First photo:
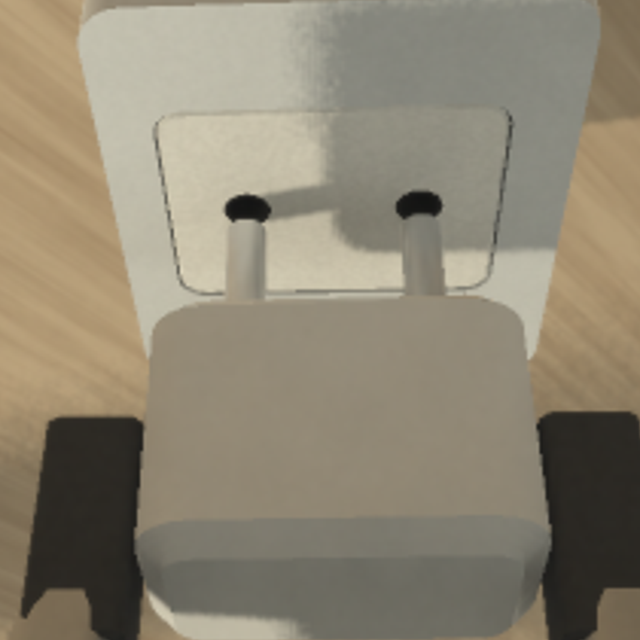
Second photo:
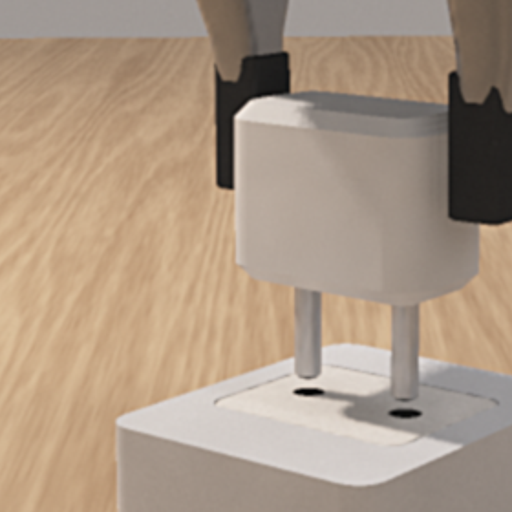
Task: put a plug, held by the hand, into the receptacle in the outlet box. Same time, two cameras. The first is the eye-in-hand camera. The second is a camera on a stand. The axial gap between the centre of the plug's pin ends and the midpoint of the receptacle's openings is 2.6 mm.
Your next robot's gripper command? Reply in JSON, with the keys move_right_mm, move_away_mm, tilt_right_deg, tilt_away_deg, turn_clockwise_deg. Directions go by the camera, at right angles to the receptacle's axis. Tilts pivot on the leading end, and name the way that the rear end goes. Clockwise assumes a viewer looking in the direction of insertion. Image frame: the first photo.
{"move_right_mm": 0.0, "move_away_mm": -0.2, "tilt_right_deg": 0, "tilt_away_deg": 0, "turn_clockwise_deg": 0}
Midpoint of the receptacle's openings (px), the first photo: (332, 208)
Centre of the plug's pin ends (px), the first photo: (333, 226)
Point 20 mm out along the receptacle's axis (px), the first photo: (335, 353)
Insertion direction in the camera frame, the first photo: [0.02, -0.82, 0.57]
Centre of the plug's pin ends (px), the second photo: (355, 386)
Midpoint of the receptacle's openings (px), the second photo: (356, 402)
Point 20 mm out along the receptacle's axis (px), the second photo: (355, 278)
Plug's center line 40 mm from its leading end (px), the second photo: (356, 135)
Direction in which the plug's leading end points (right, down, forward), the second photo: [0.00, 0.99, 0.14]
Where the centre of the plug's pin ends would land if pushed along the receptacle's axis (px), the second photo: (355, 402)
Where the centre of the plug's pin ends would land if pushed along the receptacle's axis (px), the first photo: (333, 209)
